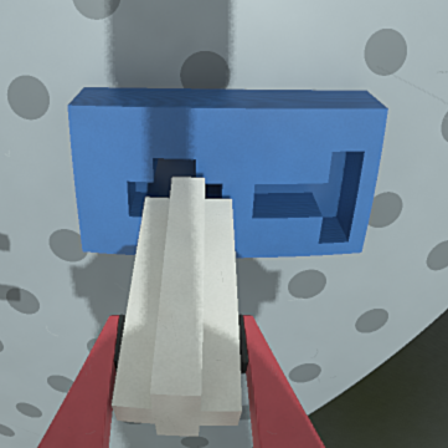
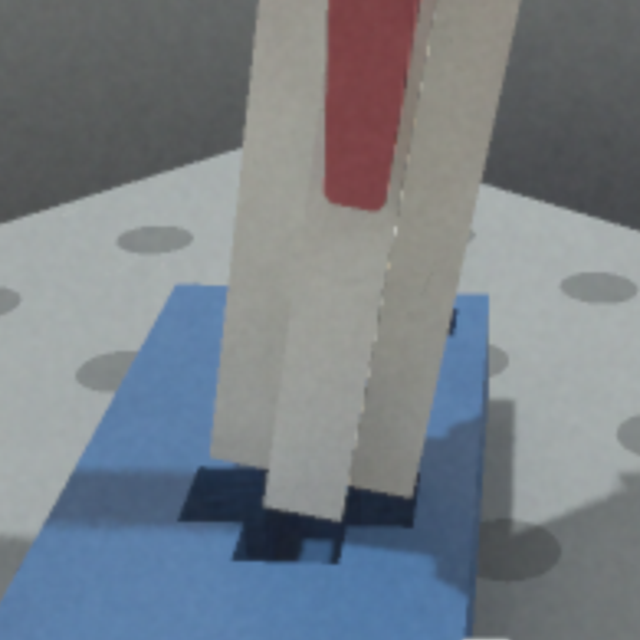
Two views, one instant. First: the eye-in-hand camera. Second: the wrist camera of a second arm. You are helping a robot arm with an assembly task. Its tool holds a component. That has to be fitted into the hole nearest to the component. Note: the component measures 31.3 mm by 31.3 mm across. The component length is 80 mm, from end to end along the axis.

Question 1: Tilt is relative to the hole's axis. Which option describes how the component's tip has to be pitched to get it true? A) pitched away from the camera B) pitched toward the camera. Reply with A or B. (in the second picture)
B

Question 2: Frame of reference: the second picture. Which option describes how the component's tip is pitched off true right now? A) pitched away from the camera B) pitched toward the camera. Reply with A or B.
A

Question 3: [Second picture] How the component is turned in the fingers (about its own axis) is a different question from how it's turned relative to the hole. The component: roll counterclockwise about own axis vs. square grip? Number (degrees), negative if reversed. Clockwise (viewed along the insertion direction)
1

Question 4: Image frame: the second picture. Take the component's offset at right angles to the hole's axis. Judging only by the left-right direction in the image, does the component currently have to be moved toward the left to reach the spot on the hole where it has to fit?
Yes

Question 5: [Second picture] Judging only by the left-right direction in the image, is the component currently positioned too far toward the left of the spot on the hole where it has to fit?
No

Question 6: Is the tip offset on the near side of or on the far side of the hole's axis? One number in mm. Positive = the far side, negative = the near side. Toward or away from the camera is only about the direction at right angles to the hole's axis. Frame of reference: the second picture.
5.0

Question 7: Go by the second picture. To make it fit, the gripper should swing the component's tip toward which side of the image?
Right

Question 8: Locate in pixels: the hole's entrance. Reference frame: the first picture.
(174, 201)

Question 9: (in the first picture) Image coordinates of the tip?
(188, 210)

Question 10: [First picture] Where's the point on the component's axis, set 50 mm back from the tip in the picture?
(182, 323)

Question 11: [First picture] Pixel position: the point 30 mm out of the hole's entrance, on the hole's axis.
(168, 247)

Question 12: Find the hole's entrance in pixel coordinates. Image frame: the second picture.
(302, 496)

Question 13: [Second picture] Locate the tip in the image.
(316, 458)

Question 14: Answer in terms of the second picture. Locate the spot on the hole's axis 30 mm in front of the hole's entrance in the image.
(287, 319)

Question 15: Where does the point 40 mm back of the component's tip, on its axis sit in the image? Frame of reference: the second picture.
(355, 221)

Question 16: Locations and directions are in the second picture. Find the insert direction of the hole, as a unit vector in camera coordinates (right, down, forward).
[-0.04, 0.81, 0.59]

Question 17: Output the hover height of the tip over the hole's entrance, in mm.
3.6 mm

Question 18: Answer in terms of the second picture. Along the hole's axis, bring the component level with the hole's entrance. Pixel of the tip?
(318, 478)

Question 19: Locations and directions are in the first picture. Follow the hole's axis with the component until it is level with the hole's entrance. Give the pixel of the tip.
(188, 205)

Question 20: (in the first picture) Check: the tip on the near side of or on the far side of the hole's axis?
far side
